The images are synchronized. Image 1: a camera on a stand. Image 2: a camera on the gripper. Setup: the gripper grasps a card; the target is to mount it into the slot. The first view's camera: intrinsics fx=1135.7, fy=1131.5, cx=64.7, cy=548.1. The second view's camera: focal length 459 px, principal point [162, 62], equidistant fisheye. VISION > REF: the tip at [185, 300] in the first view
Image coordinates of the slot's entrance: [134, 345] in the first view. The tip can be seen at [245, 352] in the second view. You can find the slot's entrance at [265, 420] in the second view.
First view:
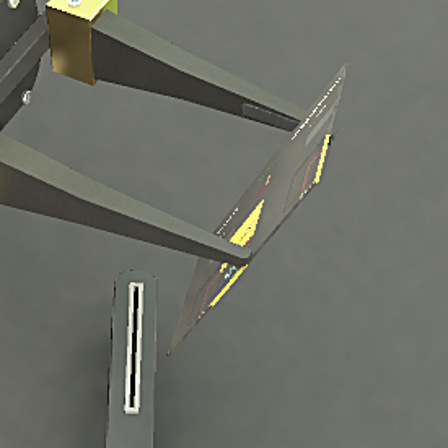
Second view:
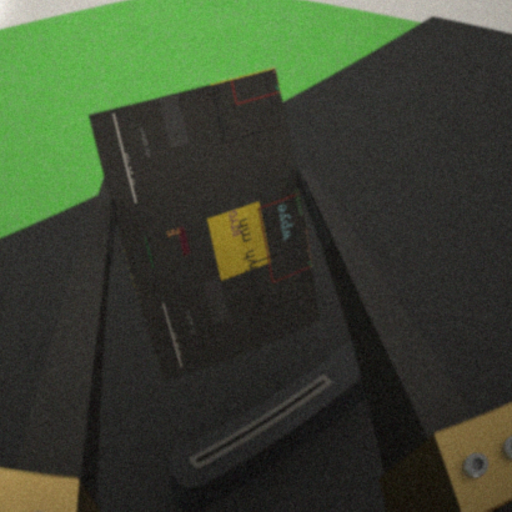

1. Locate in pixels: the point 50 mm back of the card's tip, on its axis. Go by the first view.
[263, 204]
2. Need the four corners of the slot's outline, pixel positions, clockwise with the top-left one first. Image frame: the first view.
[134, 287], [138, 287], [134, 406], [129, 406]
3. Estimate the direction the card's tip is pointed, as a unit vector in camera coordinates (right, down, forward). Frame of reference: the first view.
[-0.39, 0.40, 0.83]
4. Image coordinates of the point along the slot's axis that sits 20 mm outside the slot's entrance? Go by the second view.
[273, 394]
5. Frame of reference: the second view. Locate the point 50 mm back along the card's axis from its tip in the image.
[215, 214]
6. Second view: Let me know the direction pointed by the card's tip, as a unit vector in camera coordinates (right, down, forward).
[0.23, 0.97, 0.00]
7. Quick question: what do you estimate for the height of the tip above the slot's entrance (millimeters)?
26.5 mm
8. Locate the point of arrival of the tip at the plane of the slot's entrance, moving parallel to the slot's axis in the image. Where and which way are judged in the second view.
[239, 391]
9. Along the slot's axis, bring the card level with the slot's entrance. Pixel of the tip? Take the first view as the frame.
[177, 348]
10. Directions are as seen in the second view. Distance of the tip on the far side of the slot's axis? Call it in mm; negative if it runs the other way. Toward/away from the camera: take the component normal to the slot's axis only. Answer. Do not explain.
11.1
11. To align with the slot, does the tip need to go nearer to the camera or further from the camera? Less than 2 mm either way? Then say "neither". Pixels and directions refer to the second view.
Nearer
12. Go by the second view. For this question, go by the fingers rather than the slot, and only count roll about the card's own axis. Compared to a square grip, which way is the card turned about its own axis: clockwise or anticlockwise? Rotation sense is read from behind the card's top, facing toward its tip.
Anticlockwise
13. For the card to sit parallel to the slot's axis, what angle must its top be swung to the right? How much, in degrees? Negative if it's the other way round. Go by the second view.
16
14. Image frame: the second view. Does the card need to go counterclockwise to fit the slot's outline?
Yes
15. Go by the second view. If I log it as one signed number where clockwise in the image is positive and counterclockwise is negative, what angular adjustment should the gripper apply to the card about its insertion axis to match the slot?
-14°
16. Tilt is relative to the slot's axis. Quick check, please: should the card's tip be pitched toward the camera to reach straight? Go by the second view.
No
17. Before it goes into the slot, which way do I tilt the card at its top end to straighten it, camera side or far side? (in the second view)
Camera side
